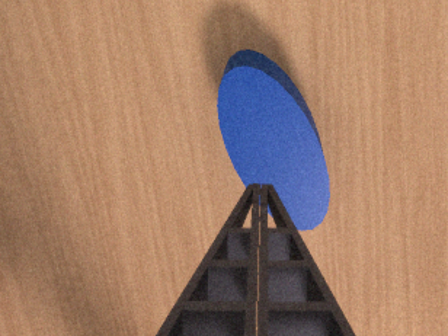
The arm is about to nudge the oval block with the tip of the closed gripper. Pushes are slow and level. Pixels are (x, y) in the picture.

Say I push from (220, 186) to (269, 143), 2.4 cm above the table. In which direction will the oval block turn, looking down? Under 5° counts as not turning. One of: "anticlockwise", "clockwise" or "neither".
neither
